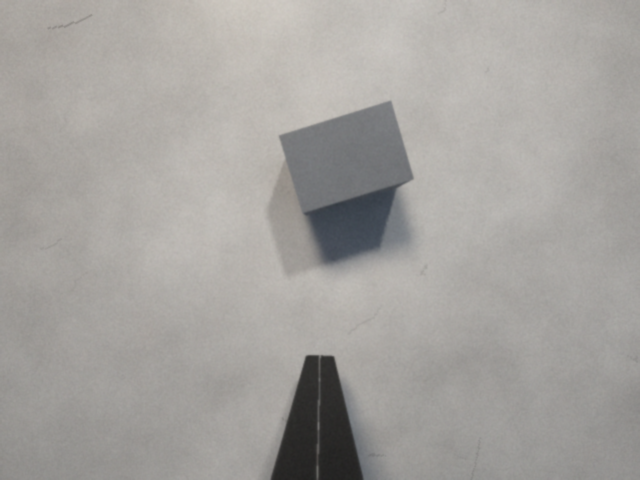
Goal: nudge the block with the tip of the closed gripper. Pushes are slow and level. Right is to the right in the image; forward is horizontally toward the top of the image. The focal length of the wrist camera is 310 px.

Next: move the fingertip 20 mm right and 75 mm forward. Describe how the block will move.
It slides, and turns counterclockwise by about 35° (seen from above).
